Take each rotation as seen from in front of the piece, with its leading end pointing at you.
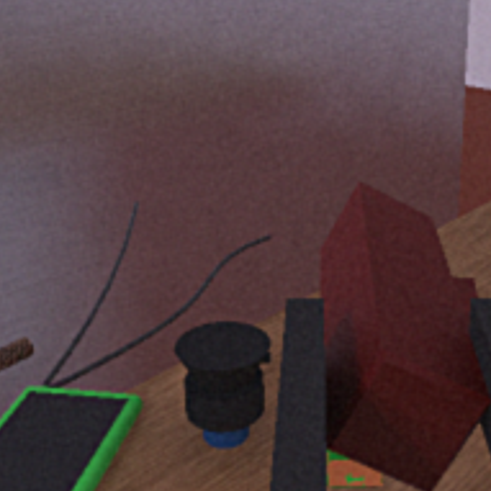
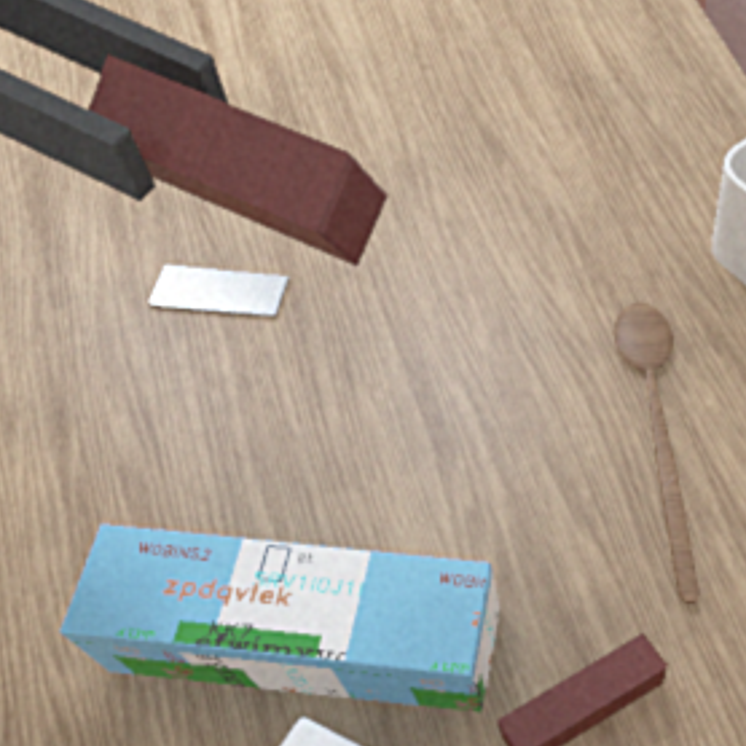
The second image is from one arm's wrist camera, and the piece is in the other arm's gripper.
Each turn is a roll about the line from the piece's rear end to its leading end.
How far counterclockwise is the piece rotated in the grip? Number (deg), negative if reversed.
27.5
